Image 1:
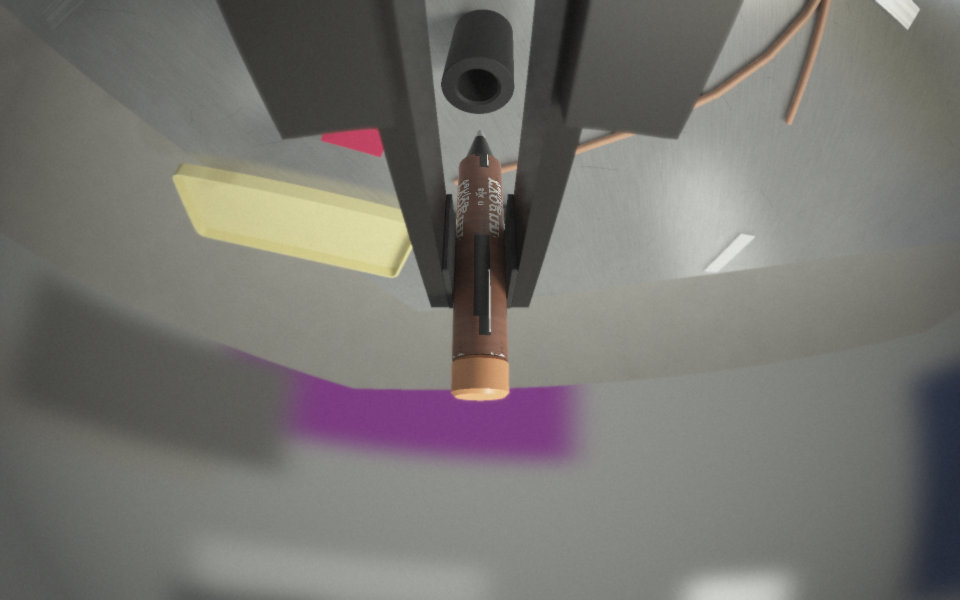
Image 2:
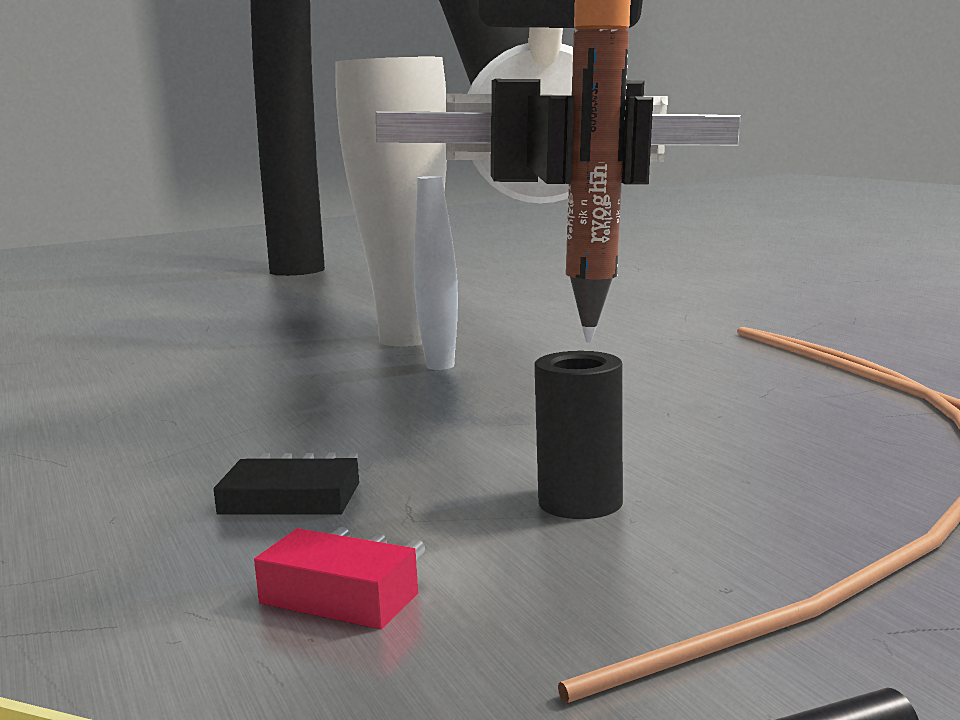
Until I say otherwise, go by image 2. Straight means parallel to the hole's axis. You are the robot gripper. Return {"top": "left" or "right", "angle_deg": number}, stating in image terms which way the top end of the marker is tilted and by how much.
{"top": "right", "angle_deg": 3.0}

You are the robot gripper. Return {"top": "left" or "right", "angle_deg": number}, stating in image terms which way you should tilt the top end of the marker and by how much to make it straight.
{"top": "left", "angle_deg": 3.0}

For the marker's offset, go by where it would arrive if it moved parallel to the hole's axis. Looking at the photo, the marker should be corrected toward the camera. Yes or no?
No

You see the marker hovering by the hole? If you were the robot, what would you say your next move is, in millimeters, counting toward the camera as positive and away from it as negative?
-13.7 mm

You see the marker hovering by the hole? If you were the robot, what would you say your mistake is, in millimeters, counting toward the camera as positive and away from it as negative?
+13.7 mm

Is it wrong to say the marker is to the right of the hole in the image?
No

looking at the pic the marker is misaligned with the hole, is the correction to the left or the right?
to the left
